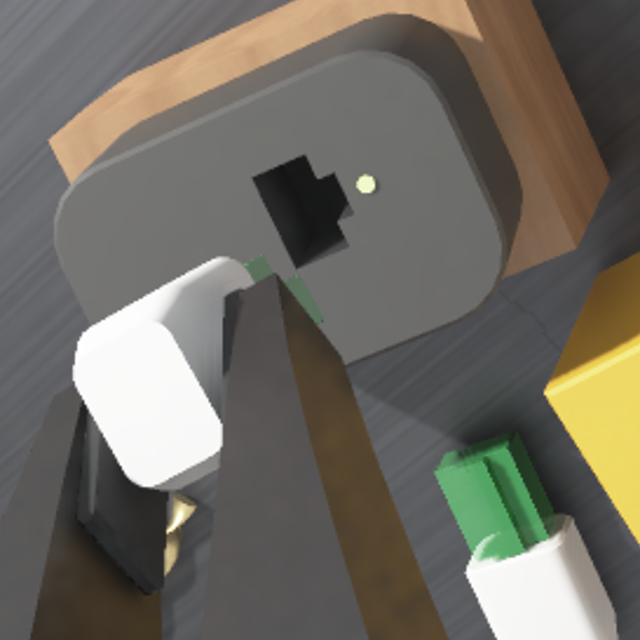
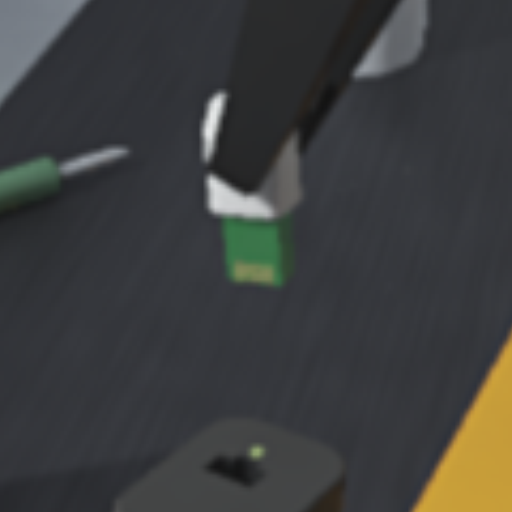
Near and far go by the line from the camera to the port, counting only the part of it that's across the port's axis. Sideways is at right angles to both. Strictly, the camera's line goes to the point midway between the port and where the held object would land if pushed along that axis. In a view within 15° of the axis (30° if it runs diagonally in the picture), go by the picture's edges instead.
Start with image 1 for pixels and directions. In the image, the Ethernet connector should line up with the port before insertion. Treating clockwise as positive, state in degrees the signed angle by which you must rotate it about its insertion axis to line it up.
+6°
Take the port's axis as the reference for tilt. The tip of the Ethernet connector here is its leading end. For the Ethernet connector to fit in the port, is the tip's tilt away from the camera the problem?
Yes
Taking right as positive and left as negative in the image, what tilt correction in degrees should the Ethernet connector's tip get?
-7°
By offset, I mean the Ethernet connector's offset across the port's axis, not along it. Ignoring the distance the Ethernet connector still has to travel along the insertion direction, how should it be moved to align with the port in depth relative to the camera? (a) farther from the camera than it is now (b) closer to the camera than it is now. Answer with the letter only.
a
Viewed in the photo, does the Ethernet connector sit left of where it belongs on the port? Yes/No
No
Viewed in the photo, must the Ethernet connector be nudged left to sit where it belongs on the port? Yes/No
Yes
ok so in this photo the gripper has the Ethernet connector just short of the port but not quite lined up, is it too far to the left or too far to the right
too far to the right
